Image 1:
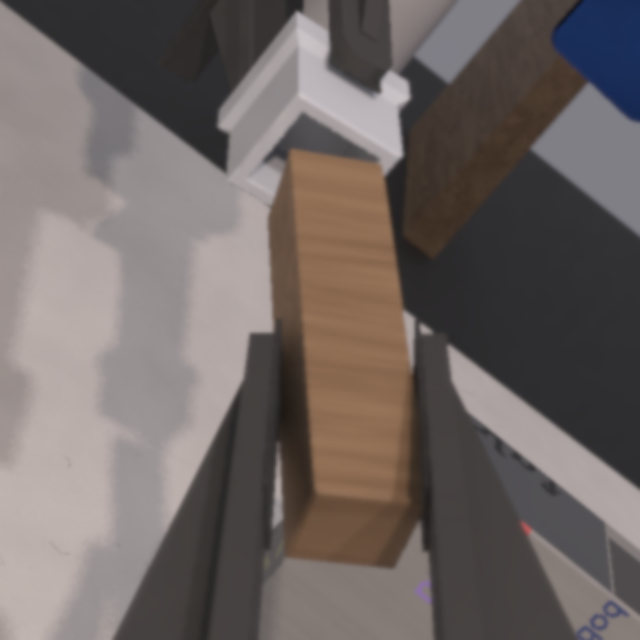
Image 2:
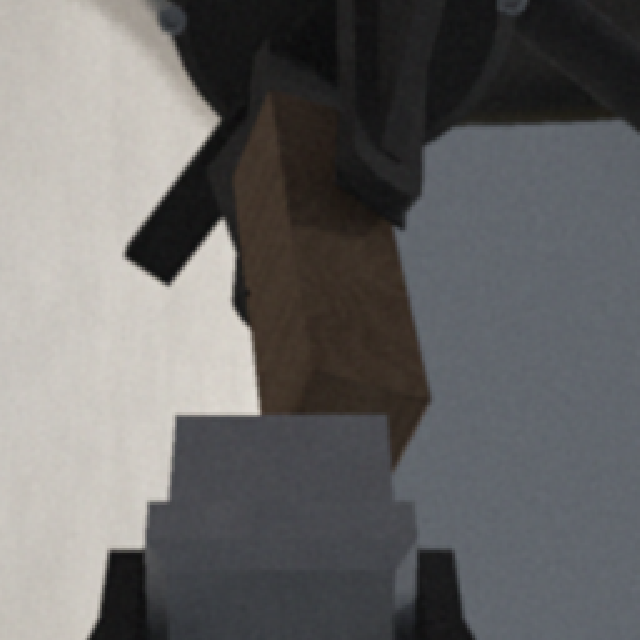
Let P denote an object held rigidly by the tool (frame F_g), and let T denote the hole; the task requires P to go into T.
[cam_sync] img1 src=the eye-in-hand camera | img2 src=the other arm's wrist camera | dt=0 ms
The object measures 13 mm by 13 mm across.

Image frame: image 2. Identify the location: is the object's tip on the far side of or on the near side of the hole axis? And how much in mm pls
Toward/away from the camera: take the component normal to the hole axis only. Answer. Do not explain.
far side, 3.5 mm
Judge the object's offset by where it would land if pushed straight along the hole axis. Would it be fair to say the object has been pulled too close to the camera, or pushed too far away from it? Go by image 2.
pushed
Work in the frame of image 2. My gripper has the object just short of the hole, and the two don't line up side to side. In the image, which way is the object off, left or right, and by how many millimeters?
Right, 6.7 mm
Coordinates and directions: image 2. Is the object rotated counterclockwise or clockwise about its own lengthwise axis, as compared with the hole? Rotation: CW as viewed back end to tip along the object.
counterclockwise
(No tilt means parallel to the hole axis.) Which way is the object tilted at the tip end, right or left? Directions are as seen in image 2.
Right
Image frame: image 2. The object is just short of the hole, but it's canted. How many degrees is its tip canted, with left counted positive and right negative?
-4°
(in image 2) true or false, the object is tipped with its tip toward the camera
false
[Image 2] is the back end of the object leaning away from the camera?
no
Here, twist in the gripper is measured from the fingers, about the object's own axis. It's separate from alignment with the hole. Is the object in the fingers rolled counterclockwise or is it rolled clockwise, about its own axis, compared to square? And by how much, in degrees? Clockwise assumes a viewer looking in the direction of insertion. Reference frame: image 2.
clockwise, 16°
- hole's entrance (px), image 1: (314, 169)
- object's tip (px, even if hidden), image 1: (323, 189)
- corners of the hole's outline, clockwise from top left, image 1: (302, 112), (380, 160), (324, 224), (247, 179)
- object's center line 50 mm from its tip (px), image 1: (351, 481)
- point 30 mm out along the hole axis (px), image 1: (315, 291)
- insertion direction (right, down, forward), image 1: [-0.01, -0.56, 0.83]
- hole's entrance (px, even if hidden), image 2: (281, 500)
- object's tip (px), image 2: (348, 436)
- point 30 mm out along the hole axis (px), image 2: (281, 342)
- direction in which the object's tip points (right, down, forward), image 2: [0.08, 0.61, -0.79]
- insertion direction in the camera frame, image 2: [0.00, 0.52, -0.86]
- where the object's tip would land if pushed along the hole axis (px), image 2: (353, 529)
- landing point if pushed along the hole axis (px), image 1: (322, 127)
